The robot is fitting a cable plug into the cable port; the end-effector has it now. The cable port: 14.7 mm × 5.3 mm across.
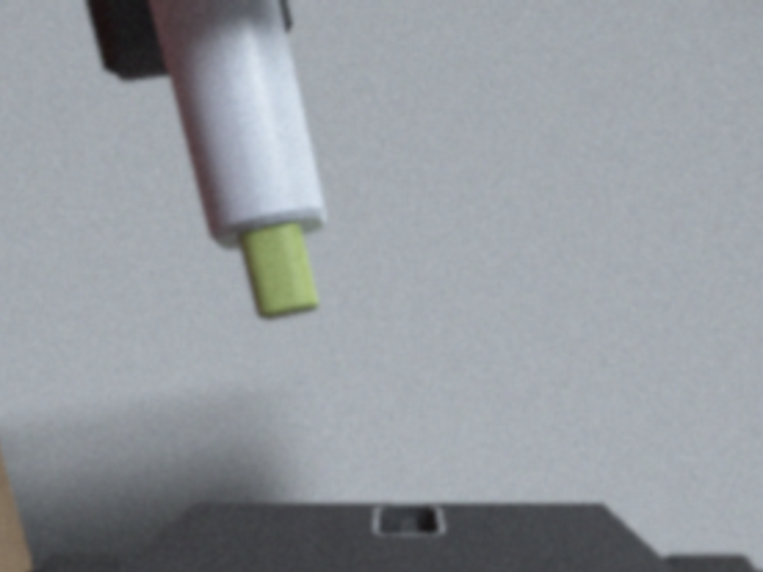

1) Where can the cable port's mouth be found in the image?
(408, 519)
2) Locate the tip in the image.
(290, 313)
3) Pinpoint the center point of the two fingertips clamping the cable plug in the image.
(235, 3)
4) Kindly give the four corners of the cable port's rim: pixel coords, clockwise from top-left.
(380, 506), (435, 506), (441, 535), (377, 535)
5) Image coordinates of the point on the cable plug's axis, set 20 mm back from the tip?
(229, 56)
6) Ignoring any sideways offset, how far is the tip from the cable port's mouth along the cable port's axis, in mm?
17.5 mm
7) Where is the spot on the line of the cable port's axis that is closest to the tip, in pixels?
(409, 313)
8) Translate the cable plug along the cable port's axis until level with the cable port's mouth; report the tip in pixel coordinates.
(296, 518)
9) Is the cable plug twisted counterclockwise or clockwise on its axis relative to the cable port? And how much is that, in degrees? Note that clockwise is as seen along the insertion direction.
Counterclockwise, 2.7°
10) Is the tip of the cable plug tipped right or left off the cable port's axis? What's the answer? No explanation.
Right
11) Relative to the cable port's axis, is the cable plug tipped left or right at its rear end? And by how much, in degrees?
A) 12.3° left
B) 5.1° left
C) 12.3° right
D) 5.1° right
A
